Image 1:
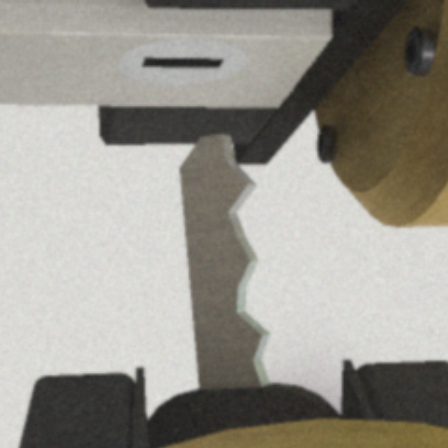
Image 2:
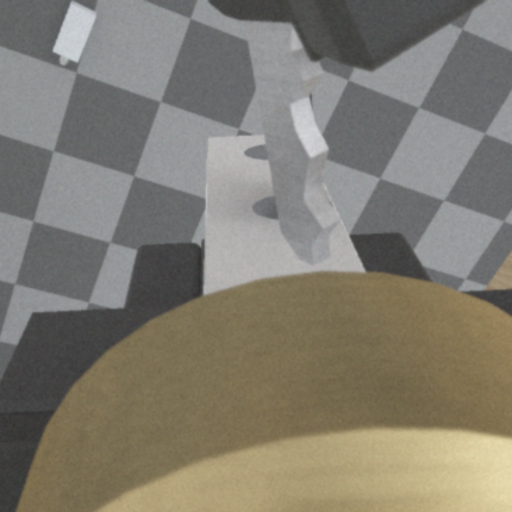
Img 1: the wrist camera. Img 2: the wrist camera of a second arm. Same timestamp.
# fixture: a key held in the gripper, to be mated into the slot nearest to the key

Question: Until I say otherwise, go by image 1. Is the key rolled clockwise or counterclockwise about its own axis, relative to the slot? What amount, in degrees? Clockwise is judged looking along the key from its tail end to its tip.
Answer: Counterclockwise, 34 deg
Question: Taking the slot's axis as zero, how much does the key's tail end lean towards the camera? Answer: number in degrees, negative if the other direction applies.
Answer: -9
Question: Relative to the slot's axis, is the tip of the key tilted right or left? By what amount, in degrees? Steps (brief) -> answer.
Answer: Tip at [215, 136]
30 mm back along its center line: [237, 396]
If it were straight, that would be at [225, 398]
The difference has a component of 12.7 px right
At about 8.6 px/mm, that's 12.7 / 8.6 = 1.5 mm
Its tail end leans asin(1.5 / 30) = 3° that way, so its tip points left
Final answer: Left, 3 deg
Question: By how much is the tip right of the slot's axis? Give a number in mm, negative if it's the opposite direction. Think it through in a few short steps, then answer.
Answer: Tip at [215, 136], slot at [182, 62]
Gap along the axis ≈ 7.9 mm
Pushed straight in, it lands at [213, 67]
Its miss has a component of 30.2 px right
Scale that way ≈ 8.81 px/mm
Offset = 30.2 / 8.81 = 3.4 mm
Final answer: 3.4
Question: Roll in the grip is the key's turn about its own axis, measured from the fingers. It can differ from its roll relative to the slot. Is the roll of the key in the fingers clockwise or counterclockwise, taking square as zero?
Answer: Counterclockwise
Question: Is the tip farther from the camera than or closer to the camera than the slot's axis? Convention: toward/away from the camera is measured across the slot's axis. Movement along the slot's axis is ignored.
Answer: Farther
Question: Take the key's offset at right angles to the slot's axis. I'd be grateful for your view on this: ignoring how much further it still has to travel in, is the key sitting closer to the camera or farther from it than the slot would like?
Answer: farther
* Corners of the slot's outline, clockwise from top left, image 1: [144, 56], [224, 58], [219, 68], [141, 66]
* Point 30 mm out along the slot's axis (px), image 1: [192, 328]
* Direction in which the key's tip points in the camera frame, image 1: [-0.09, -0.98, -0.15]
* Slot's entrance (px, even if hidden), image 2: [321, 301]
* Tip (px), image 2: [314, 258]
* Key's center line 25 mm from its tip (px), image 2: [284, 53]
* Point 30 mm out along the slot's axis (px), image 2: [324, 68]
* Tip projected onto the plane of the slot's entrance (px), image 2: [314, 314]
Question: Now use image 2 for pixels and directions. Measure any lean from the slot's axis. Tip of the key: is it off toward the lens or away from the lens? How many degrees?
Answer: Away from the lens, 6°
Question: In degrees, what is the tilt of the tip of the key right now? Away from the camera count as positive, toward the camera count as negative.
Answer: +6°
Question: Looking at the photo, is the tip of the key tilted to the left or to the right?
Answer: To the right.
